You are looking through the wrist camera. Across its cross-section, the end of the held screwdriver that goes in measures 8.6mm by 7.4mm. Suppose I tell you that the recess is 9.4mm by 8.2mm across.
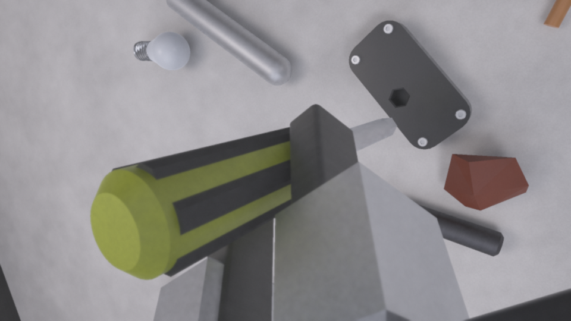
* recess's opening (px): [399, 97]
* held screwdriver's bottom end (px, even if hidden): [387, 126]
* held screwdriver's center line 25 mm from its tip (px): [366, 134]
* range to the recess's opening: 20.8 cm
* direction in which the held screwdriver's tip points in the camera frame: [0.54, -0.20, 0.82]
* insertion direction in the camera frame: [0.48, -0.21, 0.85]
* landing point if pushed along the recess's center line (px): [405, 117]
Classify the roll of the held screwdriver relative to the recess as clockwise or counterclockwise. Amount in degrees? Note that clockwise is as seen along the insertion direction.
4.7 degrees clockwise
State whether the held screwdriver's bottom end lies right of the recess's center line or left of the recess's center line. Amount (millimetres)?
3.7 mm right
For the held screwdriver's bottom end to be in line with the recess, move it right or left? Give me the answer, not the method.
left
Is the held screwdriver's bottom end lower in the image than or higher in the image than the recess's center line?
lower
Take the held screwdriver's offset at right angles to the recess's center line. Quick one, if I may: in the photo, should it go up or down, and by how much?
Up, 9.8 mm
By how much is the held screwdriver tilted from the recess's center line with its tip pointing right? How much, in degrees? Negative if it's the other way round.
4.3
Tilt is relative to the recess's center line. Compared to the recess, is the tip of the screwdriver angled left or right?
Right.
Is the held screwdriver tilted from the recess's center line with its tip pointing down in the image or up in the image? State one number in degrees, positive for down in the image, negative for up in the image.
0.3
